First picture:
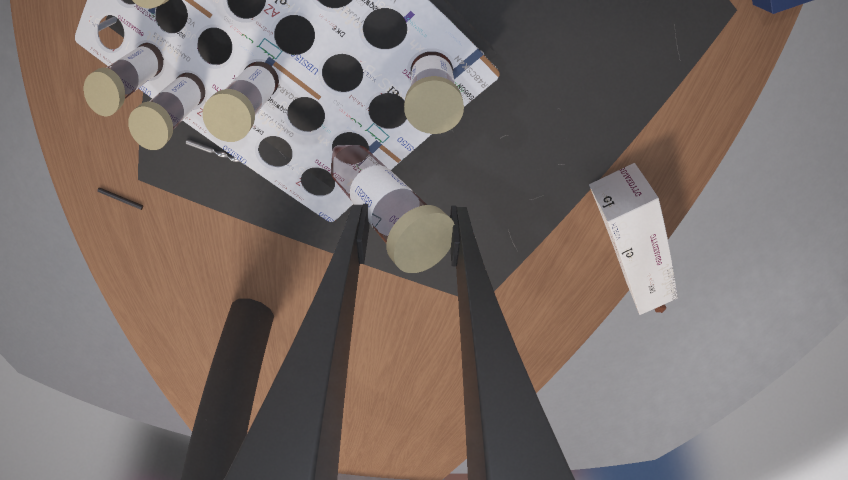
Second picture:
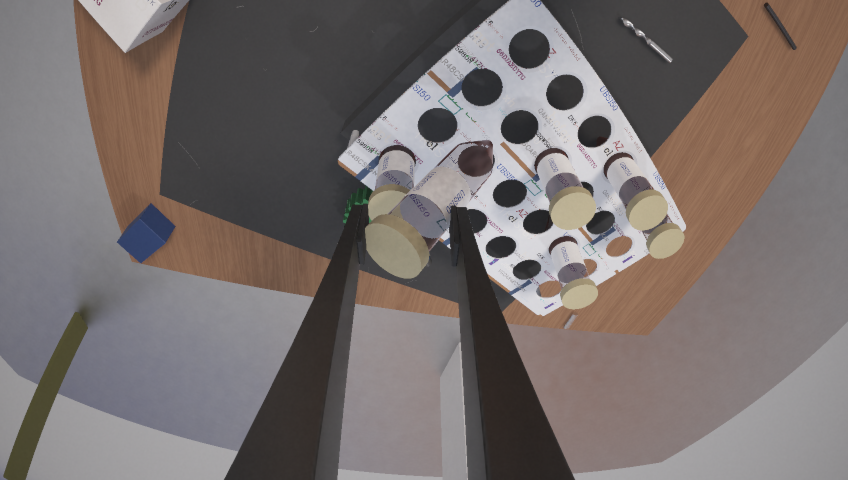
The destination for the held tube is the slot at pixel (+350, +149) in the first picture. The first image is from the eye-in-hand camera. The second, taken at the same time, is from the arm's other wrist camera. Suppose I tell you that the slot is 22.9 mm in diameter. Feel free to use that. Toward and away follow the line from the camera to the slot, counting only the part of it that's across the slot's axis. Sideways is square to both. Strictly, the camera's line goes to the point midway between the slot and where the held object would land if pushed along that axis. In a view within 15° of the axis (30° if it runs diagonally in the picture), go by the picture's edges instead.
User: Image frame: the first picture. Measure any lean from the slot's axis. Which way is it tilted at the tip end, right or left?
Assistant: left
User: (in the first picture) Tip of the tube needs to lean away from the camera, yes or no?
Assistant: No
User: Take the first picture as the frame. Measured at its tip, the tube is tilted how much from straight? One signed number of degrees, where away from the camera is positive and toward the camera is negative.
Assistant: +15.0°
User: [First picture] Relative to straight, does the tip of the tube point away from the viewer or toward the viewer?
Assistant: away
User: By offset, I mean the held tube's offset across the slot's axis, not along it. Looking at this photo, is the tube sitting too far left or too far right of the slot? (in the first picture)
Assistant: It's sitting too far left.
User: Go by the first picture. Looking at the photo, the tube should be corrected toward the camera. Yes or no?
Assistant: No
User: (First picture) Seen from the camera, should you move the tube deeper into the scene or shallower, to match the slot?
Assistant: Deeper
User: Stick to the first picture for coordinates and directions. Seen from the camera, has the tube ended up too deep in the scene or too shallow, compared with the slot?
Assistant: Too shallow
